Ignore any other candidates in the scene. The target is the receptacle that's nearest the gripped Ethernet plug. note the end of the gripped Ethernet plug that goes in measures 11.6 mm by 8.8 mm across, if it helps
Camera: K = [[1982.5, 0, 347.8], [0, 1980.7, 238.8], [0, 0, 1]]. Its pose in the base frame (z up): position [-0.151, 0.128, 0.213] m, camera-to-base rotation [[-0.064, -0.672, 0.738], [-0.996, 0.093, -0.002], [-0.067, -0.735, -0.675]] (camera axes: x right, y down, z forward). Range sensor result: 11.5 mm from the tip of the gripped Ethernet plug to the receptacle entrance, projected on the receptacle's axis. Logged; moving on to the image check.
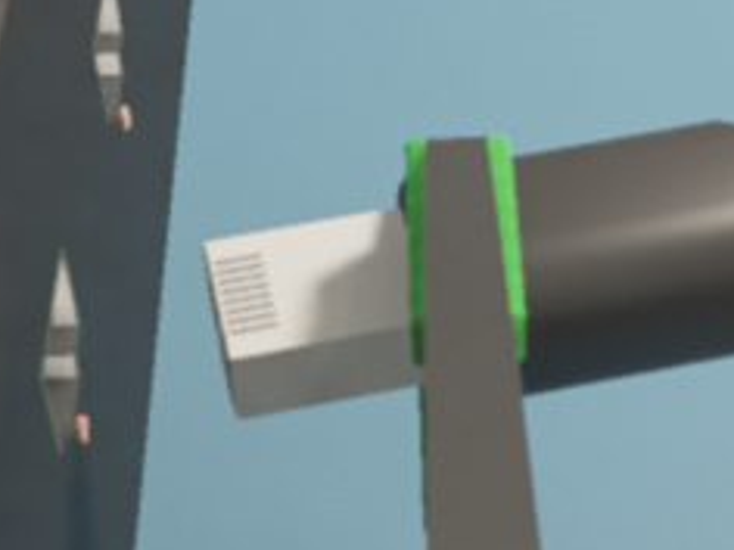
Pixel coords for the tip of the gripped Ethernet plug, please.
(218, 331)
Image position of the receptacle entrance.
(60, 349)
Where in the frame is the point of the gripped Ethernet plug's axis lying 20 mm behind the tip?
(489, 280)
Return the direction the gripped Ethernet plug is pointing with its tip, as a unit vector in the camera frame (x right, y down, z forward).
[-0.98, 0.18, -0.11]
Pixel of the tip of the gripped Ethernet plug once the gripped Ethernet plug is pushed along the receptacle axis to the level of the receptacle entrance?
(60, 338)
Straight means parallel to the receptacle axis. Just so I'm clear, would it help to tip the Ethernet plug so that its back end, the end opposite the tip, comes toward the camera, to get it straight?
Yes
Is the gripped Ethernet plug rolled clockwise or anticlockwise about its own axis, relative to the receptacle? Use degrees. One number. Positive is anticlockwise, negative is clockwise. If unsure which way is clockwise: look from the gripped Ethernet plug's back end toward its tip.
2.3
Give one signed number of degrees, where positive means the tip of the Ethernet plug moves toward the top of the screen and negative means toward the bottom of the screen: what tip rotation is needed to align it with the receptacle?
8.1
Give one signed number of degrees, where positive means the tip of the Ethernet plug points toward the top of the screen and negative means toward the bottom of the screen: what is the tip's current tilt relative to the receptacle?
-8.1
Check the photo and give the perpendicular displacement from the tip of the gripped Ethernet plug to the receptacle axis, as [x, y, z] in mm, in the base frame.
[-0.7, 0.0, -0.4]
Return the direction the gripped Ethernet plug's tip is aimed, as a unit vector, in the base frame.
[-0.14, 0.99, 0.01]
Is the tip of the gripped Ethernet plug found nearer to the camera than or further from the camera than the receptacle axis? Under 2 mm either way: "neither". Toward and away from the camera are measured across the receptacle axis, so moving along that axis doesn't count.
neither
